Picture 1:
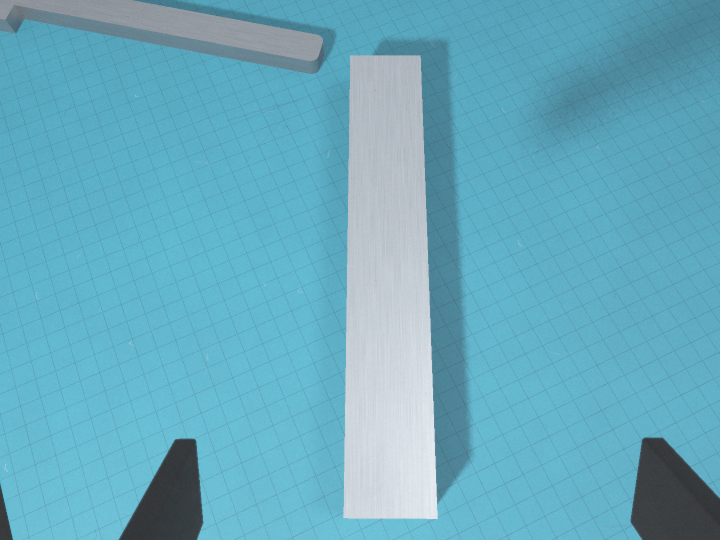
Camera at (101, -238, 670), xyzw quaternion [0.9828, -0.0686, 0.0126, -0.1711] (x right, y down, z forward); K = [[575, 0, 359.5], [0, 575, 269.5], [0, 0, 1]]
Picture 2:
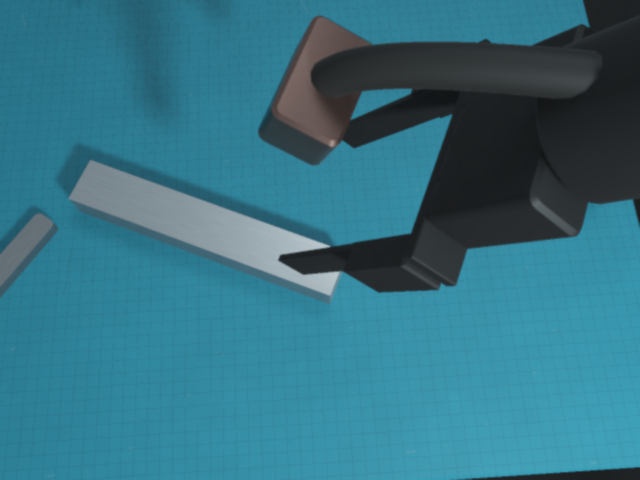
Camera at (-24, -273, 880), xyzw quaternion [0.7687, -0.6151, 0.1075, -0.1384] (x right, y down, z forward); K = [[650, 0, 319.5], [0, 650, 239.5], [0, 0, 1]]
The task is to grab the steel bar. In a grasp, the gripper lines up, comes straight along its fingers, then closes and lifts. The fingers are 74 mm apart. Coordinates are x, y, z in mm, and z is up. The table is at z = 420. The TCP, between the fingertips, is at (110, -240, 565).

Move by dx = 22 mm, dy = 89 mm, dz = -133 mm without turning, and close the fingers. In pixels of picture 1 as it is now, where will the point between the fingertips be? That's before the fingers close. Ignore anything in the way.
(402, 258)

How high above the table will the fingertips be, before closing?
13 mm

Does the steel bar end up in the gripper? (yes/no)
yes

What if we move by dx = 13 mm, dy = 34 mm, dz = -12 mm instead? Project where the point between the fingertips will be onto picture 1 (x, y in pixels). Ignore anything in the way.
(445, 300)

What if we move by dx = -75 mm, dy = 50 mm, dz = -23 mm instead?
(50, 298)

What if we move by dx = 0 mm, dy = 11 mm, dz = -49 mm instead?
(392, 434)
